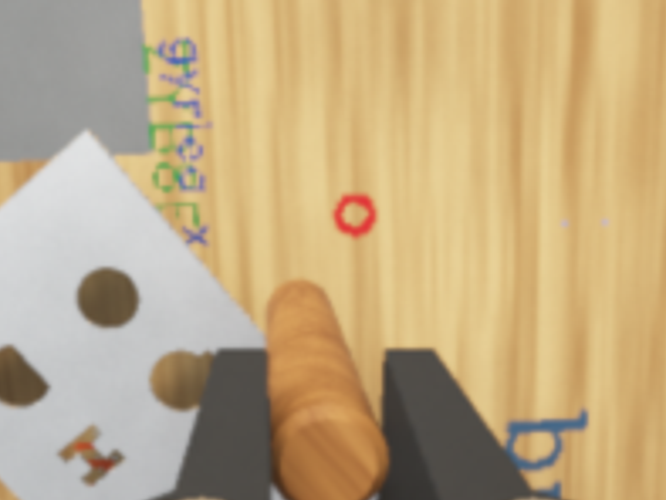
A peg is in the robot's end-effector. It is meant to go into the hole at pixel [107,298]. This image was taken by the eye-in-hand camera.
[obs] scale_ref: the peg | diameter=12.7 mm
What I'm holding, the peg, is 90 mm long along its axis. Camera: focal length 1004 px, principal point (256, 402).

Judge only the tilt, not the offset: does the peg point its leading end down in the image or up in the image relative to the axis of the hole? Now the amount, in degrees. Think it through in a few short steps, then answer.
Leading end at (298, 311)
50 mm back along its center line: (310, 373)
If it were straight, that would be at (312, 371)
The difference has a component of 2.4 px down in the image
At about 6.81 px/mm, that's 2.4 / 6.81 = 0.4 mm
Its rear end leans asin(0.4 / 50) = 0° that way
=> 0°
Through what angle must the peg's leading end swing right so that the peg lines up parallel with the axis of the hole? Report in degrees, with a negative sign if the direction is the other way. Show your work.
Leading end at (298, 311)
50 mm back along its center line: (310, 373)
If it were straight, that would be at (312, 371)
The difference has a component of 1.9 px left
At about 7.0 px/mm, that's 1.9 / 7.0 = 0.3 mm
Its rear end leans asin(0.3 / 50) = 0° that way
=> 0
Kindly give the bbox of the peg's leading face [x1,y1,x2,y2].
[272, 284, 325, 337]
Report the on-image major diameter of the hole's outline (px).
65 px
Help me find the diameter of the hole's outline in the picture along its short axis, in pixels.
62 px
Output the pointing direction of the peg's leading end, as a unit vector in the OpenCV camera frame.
[0.01, -0.27, 0.96]
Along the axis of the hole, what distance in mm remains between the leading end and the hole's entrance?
Hard to tell from nearly end-on: probably 0 to 17 mm. A side view would help.
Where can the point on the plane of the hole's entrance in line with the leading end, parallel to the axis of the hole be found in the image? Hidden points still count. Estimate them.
(296, 301)
